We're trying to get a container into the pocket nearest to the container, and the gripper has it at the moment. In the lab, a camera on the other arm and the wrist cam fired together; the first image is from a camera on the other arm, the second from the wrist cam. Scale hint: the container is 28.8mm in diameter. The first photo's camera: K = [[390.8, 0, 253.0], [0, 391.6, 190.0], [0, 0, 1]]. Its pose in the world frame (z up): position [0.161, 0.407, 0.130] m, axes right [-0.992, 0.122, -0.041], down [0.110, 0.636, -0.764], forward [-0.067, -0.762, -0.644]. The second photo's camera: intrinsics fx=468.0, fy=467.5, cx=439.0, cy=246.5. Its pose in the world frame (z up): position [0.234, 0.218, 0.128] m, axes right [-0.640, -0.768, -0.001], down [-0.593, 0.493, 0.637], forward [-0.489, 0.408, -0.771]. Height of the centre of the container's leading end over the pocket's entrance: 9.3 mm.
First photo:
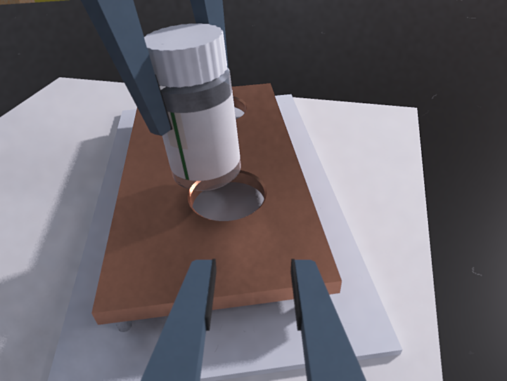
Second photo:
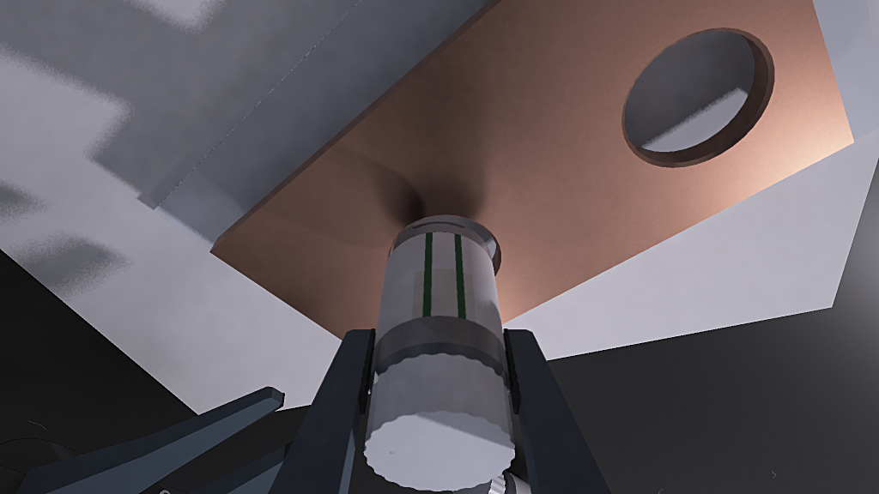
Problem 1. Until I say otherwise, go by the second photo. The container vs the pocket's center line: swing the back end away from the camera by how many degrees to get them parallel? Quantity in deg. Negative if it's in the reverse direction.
3

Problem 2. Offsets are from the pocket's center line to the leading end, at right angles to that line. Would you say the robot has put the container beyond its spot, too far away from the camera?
No

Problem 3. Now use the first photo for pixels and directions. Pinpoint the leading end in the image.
[207, 172]

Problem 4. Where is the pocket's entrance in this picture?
[227, 193]

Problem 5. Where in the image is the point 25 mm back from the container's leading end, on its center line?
[197, 119]

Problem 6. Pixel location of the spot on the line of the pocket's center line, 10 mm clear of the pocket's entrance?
[225, 174]

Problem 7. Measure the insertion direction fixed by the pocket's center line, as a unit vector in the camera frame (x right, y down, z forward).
[0.04, 0.76, 0.64]

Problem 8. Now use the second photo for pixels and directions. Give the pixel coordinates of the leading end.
[439, 260]

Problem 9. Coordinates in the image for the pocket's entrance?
[445, 260]

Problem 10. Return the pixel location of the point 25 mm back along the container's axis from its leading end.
[439, 327]

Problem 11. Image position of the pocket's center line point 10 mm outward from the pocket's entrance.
[445, 283]

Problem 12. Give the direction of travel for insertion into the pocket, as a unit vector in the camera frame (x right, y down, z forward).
[0.00, -0.64, 0.77]

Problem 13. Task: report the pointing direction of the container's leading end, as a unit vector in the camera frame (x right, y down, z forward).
[0.00, -0.60, 0.80]

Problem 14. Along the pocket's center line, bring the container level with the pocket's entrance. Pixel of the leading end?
[439, 239]

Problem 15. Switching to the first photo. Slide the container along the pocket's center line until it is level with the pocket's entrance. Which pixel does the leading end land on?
[209, 189]

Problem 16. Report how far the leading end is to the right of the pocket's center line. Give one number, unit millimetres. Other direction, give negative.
-7.3
